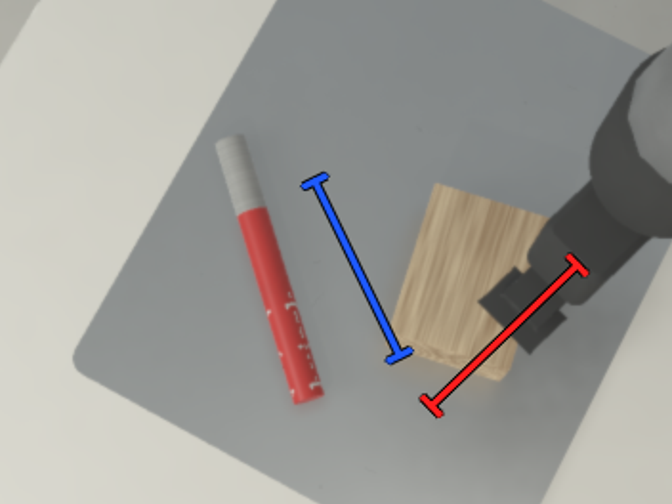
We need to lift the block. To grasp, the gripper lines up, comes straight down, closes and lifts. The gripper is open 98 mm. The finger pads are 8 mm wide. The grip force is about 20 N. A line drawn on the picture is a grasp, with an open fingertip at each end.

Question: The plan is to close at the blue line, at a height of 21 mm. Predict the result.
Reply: A finger catches its edge, and pushes it aside.
